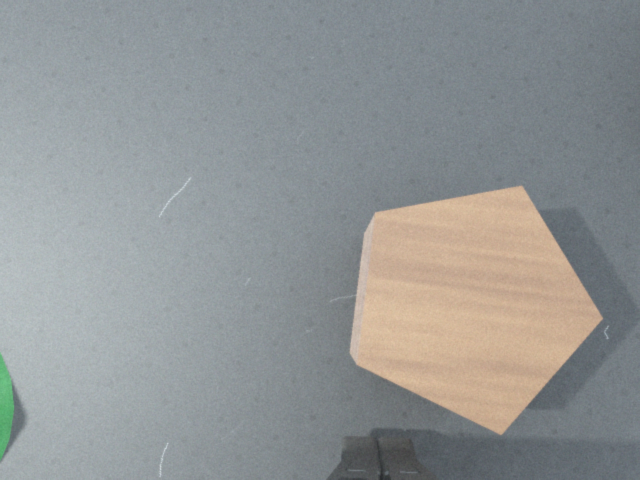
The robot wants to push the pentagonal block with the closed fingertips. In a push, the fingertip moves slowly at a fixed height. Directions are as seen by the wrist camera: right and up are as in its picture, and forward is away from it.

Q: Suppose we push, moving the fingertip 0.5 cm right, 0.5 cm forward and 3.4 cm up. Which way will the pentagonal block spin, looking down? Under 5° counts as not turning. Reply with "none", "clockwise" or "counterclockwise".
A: clockwise

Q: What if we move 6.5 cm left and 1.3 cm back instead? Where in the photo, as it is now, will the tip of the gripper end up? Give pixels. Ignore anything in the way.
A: (147, 478)
